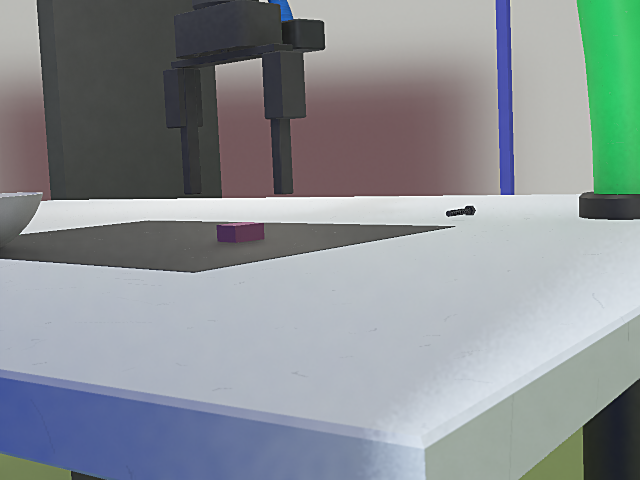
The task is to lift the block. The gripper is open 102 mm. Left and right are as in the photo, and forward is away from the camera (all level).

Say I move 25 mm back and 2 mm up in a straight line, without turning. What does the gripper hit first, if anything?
Nothing
